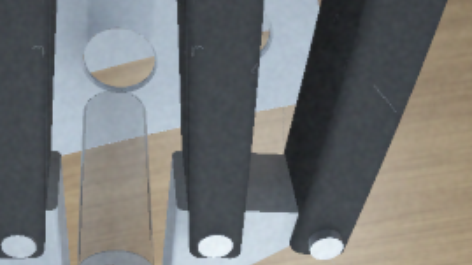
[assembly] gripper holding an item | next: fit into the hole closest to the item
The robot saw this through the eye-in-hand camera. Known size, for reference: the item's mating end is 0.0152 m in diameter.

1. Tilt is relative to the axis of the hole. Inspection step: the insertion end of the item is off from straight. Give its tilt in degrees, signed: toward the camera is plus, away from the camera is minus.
5°
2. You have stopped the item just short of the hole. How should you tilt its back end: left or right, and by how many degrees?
Left, 6°
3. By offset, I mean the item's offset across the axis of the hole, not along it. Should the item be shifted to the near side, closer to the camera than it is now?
Yes
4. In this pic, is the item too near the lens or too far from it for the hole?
Too far
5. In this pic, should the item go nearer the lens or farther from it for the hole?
Nearer
